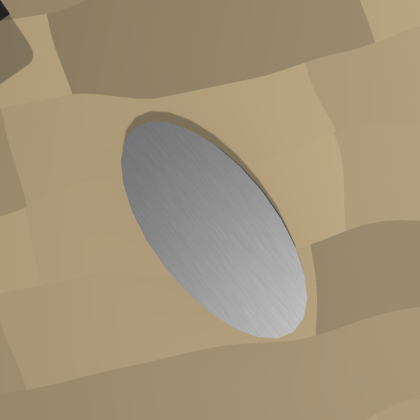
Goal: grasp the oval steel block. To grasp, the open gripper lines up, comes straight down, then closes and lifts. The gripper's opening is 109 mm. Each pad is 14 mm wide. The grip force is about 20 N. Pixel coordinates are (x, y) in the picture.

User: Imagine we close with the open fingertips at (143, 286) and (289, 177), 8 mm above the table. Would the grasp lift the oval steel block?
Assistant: Yes.
